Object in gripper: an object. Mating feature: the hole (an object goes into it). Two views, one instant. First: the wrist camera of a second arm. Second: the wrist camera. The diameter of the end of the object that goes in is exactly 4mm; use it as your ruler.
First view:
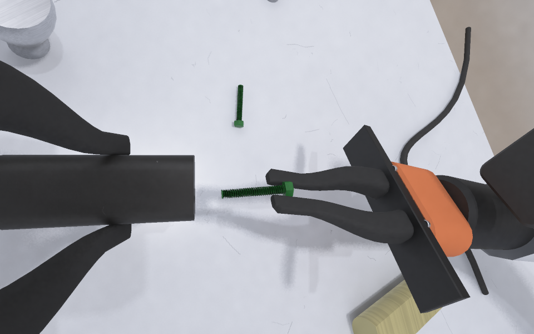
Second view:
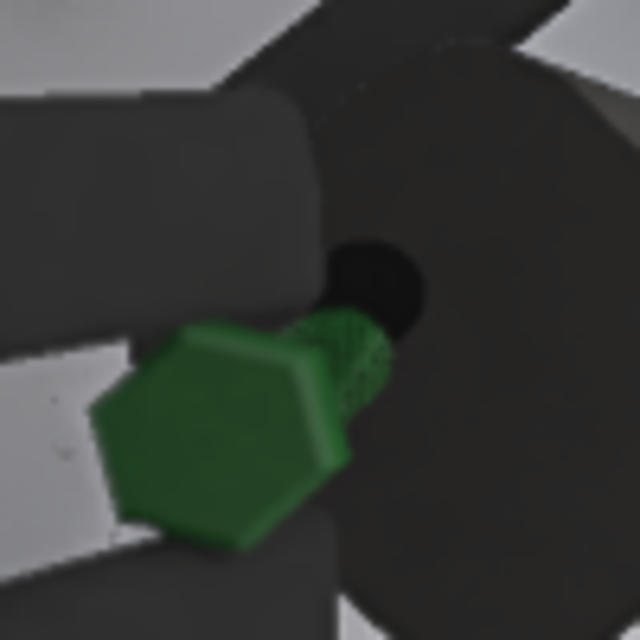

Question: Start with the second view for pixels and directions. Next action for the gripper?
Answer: Tilt the object's rear end 2.1 degrees up in the image, pivoting on its leading end. Shift the object 0.5 mm left and 2.2 mm up in the image. Then slide it straight in.

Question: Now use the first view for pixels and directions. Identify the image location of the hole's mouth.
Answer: (194, 200)

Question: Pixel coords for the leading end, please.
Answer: (221, 194)

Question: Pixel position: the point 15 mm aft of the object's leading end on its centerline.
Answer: (257, 191)

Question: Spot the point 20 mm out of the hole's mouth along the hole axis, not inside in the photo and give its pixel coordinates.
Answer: (245, 198)

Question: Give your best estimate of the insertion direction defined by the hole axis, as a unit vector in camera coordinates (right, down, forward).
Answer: [-0.97, 0.01, -0.22]

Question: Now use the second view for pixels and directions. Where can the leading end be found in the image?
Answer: (337, 359)

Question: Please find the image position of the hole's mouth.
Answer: (365, 295)

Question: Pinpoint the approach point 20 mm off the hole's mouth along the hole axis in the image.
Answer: (279, 310)

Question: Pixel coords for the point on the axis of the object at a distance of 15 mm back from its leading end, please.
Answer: (281, 395)

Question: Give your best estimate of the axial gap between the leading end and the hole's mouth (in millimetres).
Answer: 10.5

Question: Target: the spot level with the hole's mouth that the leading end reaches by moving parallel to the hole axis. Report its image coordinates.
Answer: (378, 347)

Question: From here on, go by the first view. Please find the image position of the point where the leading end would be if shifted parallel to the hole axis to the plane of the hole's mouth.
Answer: (194, 195)

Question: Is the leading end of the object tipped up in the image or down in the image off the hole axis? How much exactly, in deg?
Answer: 2.8 degrees down
